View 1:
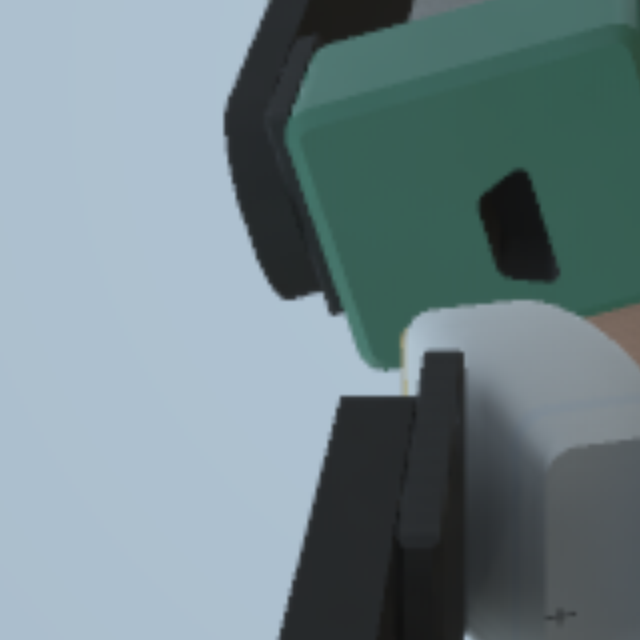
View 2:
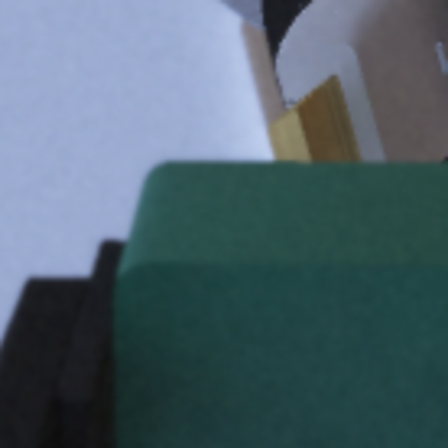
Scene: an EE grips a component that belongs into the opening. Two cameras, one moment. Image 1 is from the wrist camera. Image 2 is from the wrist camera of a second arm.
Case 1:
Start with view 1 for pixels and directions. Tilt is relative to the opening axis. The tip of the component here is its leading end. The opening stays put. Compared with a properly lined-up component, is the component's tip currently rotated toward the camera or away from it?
The tip is rotated 7° away from the camera.
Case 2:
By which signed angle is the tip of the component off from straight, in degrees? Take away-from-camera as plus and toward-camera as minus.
+7°
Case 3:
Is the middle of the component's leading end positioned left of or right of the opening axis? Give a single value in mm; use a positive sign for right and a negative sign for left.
-5.4
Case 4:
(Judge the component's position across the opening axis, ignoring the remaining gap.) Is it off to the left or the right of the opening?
left
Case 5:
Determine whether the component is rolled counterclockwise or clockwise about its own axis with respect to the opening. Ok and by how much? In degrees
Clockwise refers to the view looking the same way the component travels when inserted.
17 deg clockwise
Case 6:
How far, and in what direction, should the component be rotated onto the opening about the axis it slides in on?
17 degrees counterclockwise
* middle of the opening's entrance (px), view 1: (515, 231)
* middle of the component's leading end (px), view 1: (426, 369)
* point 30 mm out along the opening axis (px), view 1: (504, 383)
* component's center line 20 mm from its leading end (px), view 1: (519, 466)
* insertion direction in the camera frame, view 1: [-0.02, -0.29, 0.96]
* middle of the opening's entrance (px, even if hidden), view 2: (351, 271)
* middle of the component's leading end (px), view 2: (291, 158)
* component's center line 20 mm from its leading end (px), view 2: (370, 87)
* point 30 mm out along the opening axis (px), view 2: (351, 133)
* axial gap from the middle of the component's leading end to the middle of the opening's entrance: 27.7 mm
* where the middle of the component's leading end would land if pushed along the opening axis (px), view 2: (281, 290)
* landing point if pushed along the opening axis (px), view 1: (447, 230)
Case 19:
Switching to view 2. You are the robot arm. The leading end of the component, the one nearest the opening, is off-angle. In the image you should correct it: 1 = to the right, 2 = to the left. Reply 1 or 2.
1
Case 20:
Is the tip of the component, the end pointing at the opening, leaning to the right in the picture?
No
